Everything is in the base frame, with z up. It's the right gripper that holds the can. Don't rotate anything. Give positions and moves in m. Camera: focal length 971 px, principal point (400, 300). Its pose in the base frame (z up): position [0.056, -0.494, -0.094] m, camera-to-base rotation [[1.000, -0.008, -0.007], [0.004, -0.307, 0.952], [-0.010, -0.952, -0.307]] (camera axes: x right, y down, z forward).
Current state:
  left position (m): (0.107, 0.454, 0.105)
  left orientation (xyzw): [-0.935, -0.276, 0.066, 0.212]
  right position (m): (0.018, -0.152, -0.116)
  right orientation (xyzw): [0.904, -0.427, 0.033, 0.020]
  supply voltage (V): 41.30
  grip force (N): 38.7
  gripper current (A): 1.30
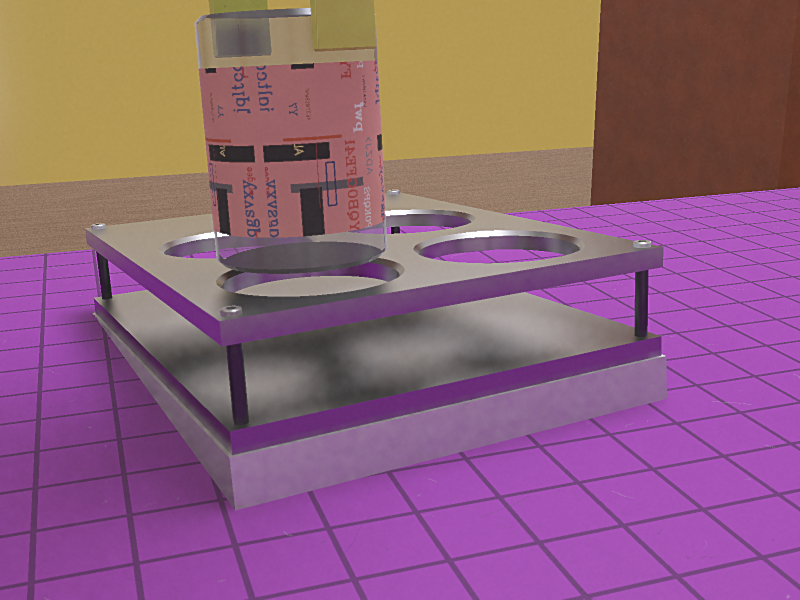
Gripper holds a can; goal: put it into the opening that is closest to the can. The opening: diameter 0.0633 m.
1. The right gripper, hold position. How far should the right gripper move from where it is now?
(0.000, 0.000, 0.000)
